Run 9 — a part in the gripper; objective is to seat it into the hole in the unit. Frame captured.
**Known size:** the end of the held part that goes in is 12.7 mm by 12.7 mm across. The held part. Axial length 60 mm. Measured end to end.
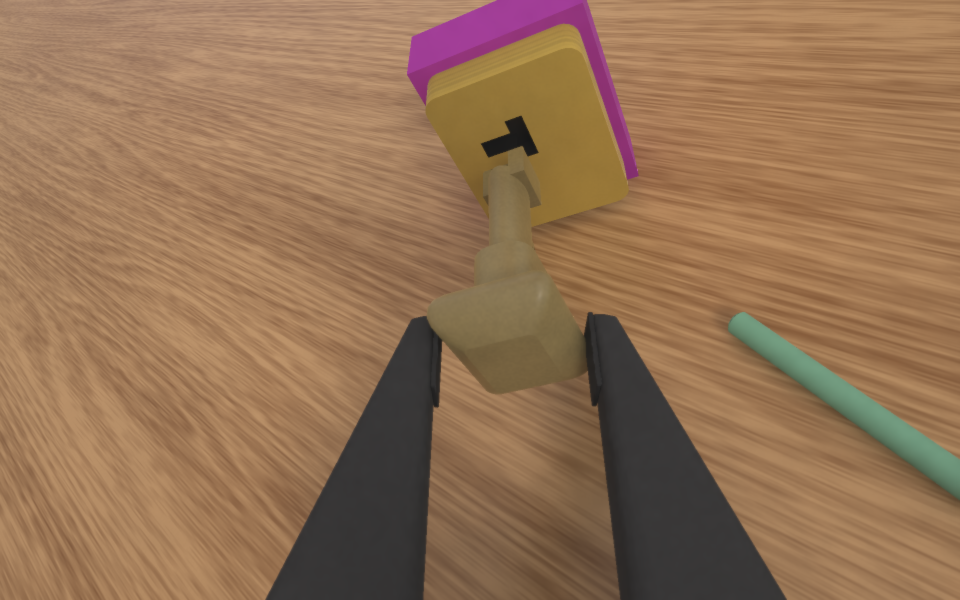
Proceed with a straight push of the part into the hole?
Yes. It's lined up and straight, so slide it straight in.
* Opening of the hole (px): (507, 142)
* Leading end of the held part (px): (508, 170)
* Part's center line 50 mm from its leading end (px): (513, 325)
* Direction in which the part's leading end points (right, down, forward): [0.00, -0.79, 0.61]
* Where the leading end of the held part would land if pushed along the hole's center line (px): (507, 143)
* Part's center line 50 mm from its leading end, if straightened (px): (513, 325)
